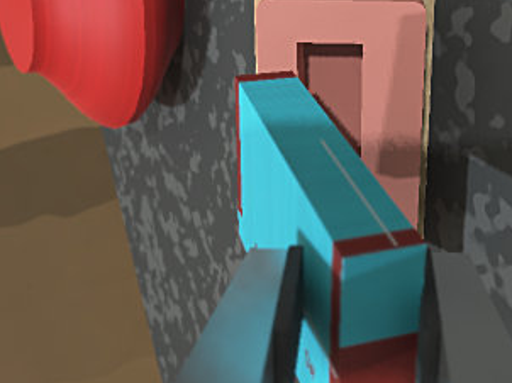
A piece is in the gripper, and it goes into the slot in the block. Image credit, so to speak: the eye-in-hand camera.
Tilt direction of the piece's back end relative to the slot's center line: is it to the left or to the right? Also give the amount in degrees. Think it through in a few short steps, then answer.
Tip at [264, 153]
50 mm back along its center line: [351, 312]
If it were straight, that would be at [216, 301]
The difference has a component of 134.6 px to the right
At about 7.58 px/mm, that's 134.6 / 7.58 = 17.8 mm
Its back end leans asin(17.8 / 50) = 21° that way, so its tip points to the left
So: Right, 21 degrees
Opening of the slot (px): [329, 125]
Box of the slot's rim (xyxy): [296, 42, 362, 203]
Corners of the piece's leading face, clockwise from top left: [234, 75], [292, 70], [291, 224], [238, 232]
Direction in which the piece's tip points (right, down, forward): [-0.35, -0.38, 0.85]
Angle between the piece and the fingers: 21 degrees
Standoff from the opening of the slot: 16.3 mm
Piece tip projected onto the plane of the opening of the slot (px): [274, 123]
